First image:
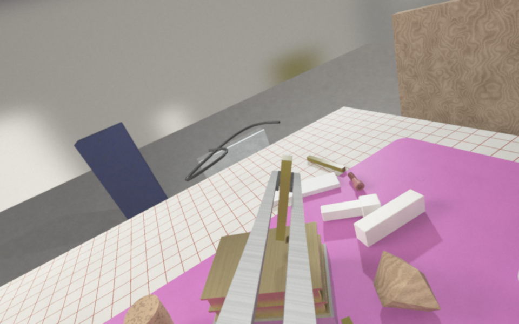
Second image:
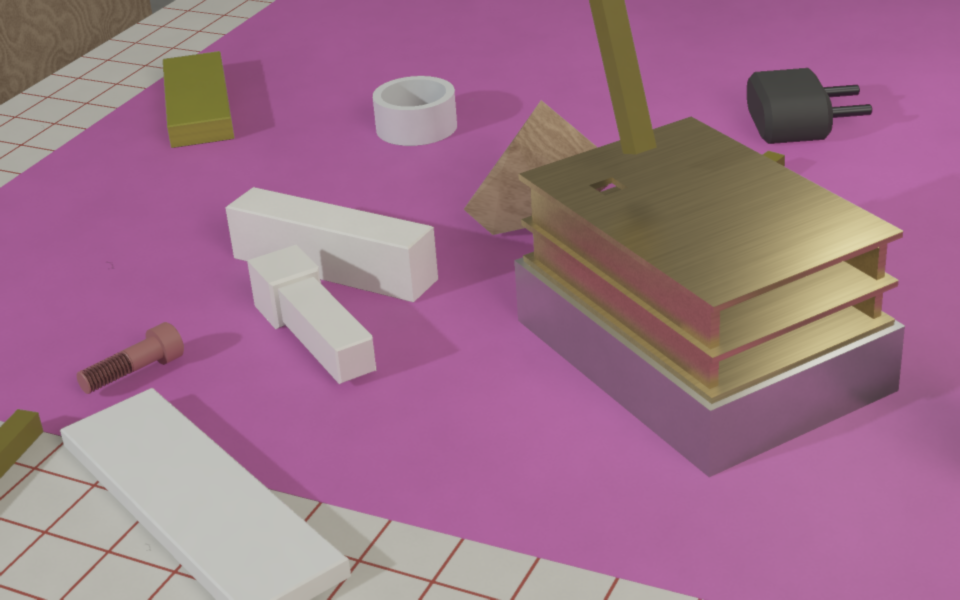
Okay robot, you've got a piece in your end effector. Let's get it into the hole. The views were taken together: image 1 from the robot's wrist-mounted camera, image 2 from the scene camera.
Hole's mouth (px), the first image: [290, 239]
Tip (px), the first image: [280, 237]
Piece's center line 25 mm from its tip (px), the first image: [282, 214]
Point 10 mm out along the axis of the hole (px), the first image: [287, 230]
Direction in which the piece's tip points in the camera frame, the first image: [-0.02, 0.87, 0.50]
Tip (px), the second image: [639, 150]
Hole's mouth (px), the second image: [608, 186]
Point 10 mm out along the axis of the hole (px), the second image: [607, 156]
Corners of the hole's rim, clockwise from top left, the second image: [588, 185], [611, 177], [627, 187], [604, 195]
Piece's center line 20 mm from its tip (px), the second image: [625, 84]
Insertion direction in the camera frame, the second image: [0.06, 0.85, 0.52]
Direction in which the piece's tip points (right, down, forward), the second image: [0.24, 0.94, 0.24]
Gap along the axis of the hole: 11.5 mm
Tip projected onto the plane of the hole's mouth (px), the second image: [640, 184]
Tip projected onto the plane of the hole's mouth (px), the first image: [284, 247]
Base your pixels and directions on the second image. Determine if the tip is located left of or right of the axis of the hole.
Right
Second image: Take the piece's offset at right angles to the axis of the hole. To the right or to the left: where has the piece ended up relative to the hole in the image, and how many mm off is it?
To the right, 9.5 mm
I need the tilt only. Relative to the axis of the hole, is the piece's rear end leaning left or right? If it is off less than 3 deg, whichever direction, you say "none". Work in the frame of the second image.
Left
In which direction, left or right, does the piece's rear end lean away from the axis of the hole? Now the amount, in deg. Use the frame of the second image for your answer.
12 deg left
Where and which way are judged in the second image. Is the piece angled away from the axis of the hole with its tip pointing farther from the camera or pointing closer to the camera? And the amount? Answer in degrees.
16 deg closer
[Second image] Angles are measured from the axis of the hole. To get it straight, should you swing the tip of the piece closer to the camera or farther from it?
farther
